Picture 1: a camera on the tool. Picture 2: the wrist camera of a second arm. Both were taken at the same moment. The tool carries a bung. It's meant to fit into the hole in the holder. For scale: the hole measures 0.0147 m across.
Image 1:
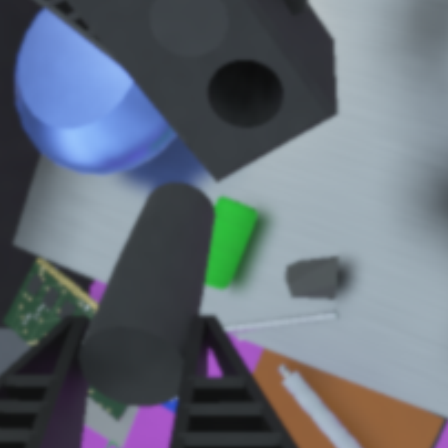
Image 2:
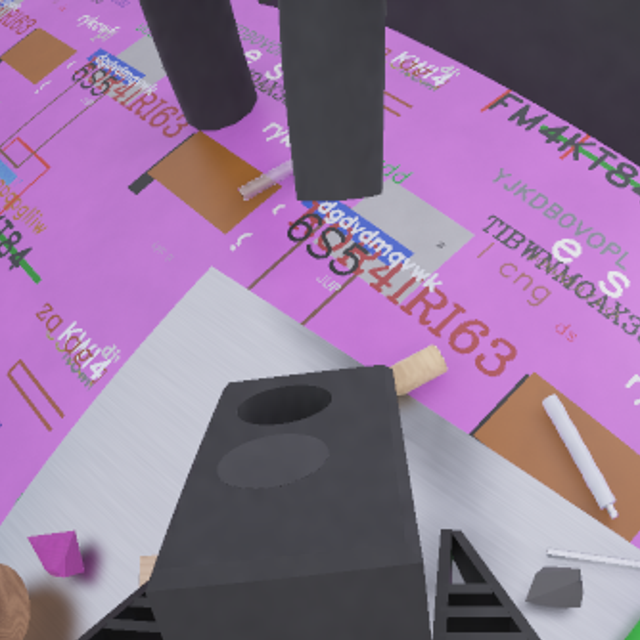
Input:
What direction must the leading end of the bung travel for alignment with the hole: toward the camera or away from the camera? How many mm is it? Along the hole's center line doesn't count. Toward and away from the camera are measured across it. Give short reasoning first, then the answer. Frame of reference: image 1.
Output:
Image 1: leading end at (179, 212), hole at (245, 94)
Image 2: leading end at (339, 195), hole at (284, 403)
Let g be the gap along the axis, d the offset away from image 1's camera, and s the offset to the right in image 1
s ≈ -6.8 mm
In image 1 it looks 21.1 mm out along the axis: 0.43 g + 0.9 d + 0.05 s = 21.1
In image 2 it looks 27.7 mm out along the axis: 0.93 g + 0.21 d + 0.31 s = 27.7
Solving: g = 29.9 mm, d = 9.5 mm
Answer: toward, 9.5 mm
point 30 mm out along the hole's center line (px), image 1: (231, 174)
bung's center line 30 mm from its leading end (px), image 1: (142, 333)
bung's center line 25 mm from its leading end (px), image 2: (332, 19)
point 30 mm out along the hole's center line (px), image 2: (256, 206)
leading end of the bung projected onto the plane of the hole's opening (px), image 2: (359, 391)
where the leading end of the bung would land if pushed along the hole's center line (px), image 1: (201, 128)
